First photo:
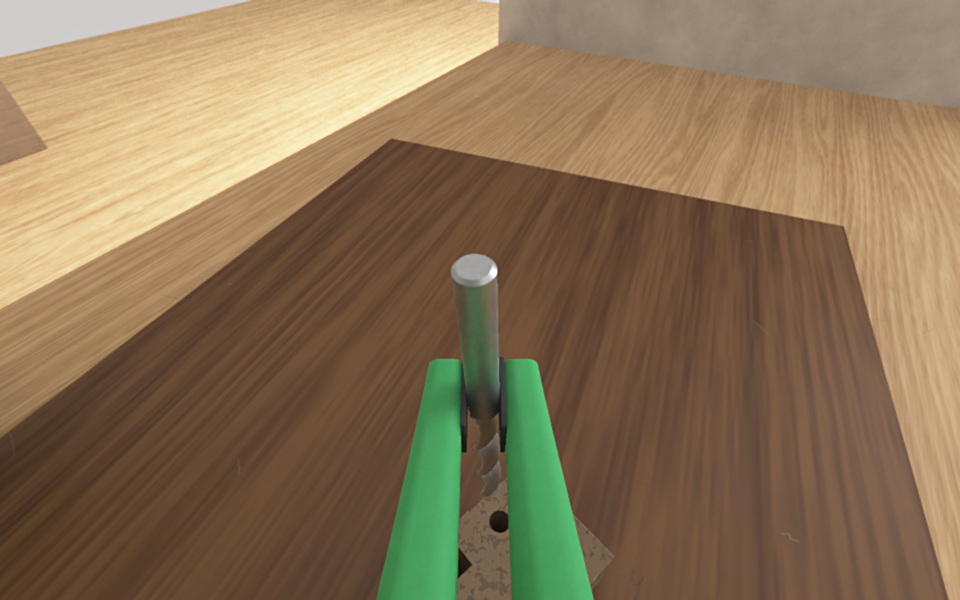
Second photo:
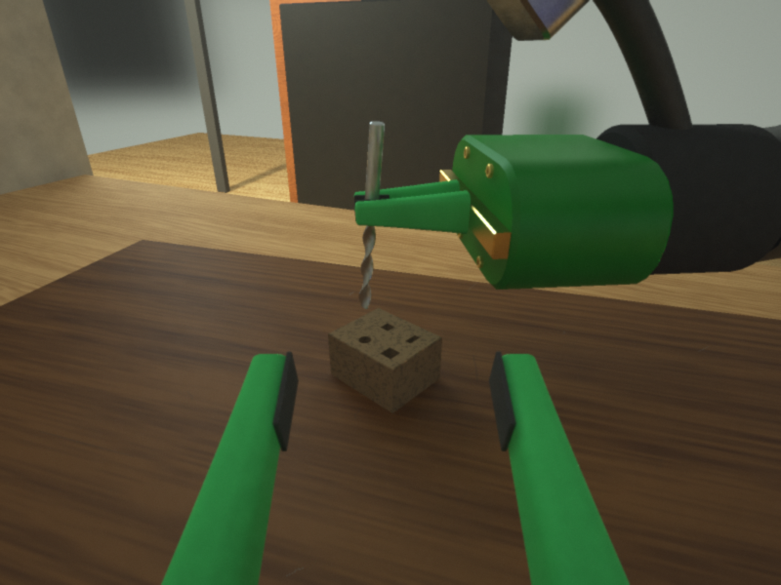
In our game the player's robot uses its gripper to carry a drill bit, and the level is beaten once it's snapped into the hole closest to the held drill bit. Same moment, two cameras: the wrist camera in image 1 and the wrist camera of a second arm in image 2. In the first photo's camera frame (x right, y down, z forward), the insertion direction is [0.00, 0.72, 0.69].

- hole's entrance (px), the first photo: [499, 521]
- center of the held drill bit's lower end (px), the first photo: [490, 490]
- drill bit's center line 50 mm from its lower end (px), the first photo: [482, 392]
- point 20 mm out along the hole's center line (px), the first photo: [502, 491]
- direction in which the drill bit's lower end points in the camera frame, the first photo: [0.04, 0.66, 0.75]
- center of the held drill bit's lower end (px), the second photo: [364, 305]
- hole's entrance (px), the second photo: [365, 339]
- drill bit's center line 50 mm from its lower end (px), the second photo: [371, 201]
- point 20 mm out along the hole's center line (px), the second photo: [363, 303]
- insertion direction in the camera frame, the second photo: [0.00, 0.89, 0.46]
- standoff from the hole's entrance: 20.5 mm
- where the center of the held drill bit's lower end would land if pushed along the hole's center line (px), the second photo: [365, 343]
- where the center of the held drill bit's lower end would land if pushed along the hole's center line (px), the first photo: [489, 521]
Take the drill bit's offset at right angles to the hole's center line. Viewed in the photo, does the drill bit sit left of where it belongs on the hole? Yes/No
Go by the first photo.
Yes
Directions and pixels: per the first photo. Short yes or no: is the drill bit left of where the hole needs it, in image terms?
Yes
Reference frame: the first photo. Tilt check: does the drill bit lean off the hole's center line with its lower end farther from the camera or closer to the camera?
farther
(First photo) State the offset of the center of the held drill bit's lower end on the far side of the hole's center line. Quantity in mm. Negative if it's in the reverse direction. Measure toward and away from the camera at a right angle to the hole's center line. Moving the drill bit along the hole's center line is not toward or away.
-0.3
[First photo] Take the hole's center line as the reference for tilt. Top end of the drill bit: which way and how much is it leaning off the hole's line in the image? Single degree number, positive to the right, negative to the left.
-2°
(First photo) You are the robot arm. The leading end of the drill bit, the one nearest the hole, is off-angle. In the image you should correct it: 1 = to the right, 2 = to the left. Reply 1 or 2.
2
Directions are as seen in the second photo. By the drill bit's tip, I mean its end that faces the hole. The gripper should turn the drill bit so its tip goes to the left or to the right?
So the tip goes to the right.
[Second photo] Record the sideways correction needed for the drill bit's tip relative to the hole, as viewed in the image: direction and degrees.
Right, 5°
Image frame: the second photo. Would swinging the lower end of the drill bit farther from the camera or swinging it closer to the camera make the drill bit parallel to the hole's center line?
closer
